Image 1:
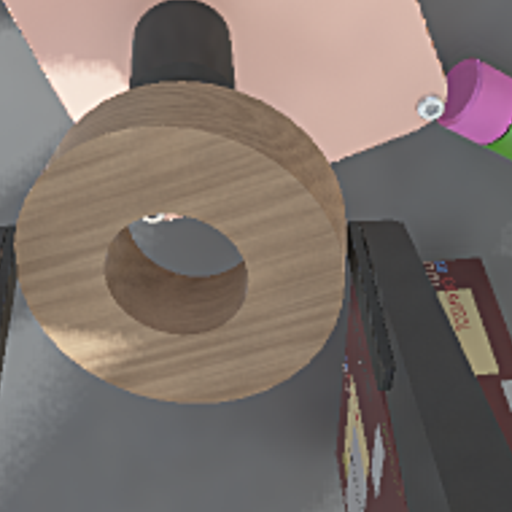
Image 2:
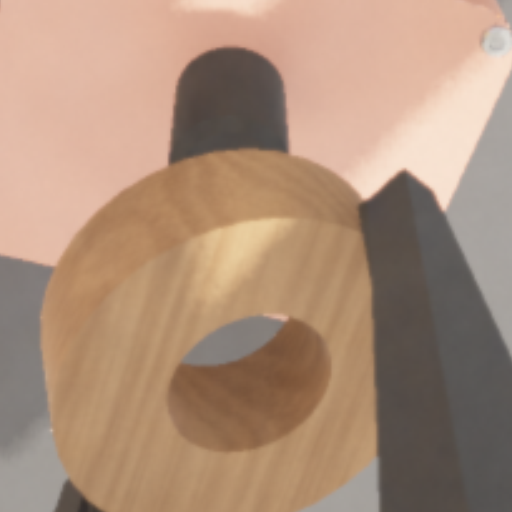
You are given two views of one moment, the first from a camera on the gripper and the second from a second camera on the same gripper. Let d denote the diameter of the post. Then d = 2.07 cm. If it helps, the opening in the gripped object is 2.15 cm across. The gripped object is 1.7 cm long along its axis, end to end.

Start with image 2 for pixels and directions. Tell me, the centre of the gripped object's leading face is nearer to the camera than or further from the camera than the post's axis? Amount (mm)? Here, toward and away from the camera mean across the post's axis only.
further, 0.7 mm
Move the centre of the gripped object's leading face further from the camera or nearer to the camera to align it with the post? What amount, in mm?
nearer, 0.7 mm
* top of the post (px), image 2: (229, 176)
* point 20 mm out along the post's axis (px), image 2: (228, 251)
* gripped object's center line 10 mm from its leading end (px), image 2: (238, 350)
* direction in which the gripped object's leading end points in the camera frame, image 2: [-0.32, -0.36, 0.88]
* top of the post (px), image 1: (183, 114)
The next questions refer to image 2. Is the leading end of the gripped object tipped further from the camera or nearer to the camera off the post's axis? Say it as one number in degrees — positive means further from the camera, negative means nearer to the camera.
1
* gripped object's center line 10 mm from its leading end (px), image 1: (182, 253)
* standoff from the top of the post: 30.9 mm
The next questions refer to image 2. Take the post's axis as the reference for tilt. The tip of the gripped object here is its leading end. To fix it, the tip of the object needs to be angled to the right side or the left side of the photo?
It needs to be angled to the right side.
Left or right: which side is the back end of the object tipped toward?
Right
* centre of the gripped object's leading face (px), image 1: (192, 221)
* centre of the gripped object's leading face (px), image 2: (221, 303)
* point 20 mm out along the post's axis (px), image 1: (184, 179)
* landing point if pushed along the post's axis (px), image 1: (188, 115)
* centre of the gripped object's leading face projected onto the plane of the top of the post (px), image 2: (224, 179)
